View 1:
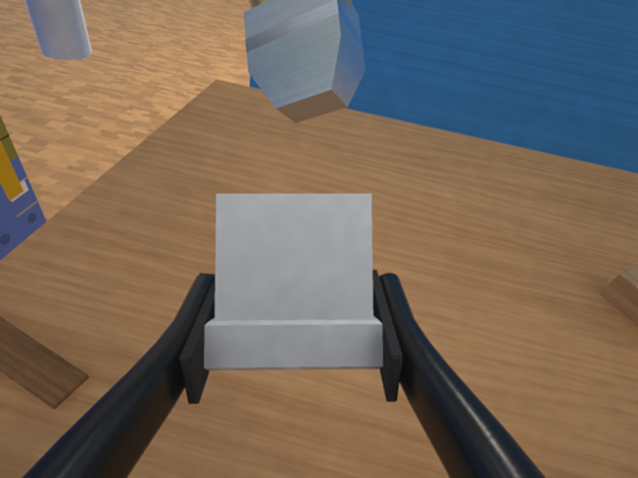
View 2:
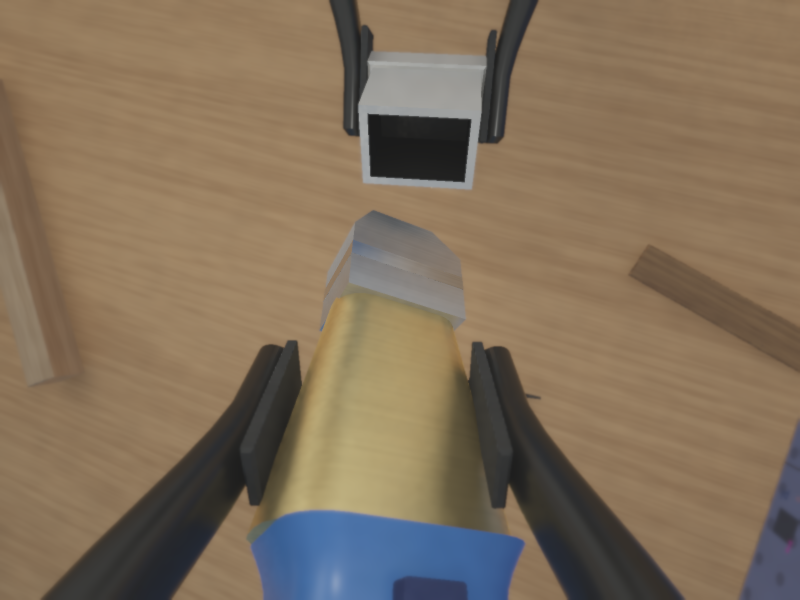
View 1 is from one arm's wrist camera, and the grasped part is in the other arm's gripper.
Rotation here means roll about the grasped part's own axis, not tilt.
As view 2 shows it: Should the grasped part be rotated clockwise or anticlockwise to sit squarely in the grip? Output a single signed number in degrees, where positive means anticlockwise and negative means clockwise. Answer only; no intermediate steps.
+26.0
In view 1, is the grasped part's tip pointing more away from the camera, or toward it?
Toward
